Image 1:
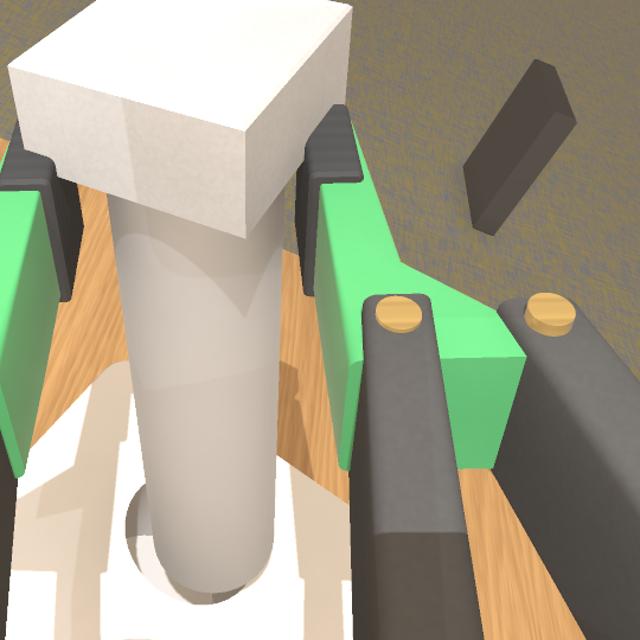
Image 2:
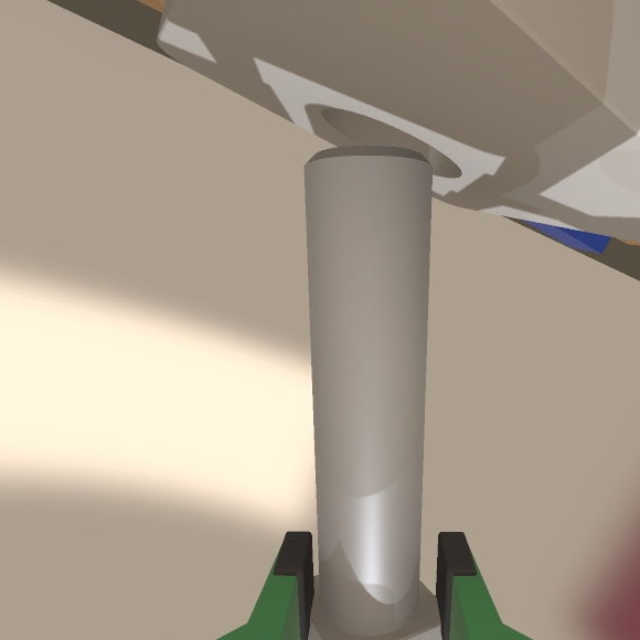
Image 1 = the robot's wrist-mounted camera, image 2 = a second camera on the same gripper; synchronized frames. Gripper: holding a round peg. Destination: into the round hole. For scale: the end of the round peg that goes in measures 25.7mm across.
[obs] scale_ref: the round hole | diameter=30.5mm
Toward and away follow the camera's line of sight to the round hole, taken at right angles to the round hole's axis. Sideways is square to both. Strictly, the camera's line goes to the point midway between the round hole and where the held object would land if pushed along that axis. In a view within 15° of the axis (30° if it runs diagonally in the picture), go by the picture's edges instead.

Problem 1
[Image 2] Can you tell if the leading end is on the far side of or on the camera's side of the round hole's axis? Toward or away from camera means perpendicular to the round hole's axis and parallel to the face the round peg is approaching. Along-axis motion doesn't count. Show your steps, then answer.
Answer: Image 2: leading end at (368, 157), round hole at (392, 146)
Image 1: leading end at (213, 538), round hole at (192, 534)
Let g be the gap along the axis, d the offset away from image 2's camera, and s the offset to the right in image 2
s ≈ -3.7 mm
In image 2 it looks 3.7 mm out along the axis: 0.98 g + 0.18 d = 3.7
In image 1 it looks 2.1 mm out along the axis: 0.58 g + 0.74 d - 0.35 s = 2.1
Solving: g = 4.2 mm, d = -2.2 mm
Answer: camera's side

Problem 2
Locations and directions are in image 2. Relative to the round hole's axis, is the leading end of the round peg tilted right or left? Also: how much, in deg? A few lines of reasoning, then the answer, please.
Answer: Leading end at (368, 157)
50 mm back along its center line: (369, 397)
If it were straight, that would be at (288, 382)
The difference has a component of 80.3 px right
At about 4.38 px/mm, that's 80.3 / 4.38 = 18.3 mm
Its back end leans asin(18.3 / 50) = 21° that way, so its leading end points left
Answer: left, 21°

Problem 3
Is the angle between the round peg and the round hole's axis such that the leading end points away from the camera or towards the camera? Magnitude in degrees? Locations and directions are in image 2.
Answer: away, 2°

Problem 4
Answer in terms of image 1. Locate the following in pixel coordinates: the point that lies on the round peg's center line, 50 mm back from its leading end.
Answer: (206, 389)

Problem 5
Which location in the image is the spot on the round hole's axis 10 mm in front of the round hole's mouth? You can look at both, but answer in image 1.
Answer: (207, 510)

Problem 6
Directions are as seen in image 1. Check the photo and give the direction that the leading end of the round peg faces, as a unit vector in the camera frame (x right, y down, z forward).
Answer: [0.03, 0.79, 0.62]

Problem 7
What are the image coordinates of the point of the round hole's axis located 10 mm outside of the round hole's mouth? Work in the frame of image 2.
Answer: (374, 195)

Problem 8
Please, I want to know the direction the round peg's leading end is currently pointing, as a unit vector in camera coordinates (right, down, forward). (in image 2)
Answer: [0.00, -0.96, -0.28]

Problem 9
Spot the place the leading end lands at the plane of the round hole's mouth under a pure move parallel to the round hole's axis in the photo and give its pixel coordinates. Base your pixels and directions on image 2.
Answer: (376, 136)

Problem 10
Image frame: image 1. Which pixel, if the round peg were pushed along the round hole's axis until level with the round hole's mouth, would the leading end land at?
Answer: (207, 547)

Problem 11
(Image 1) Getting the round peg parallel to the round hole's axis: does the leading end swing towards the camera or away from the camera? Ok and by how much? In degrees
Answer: towards, 12°

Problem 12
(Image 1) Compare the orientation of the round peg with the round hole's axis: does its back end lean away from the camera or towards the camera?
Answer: towards
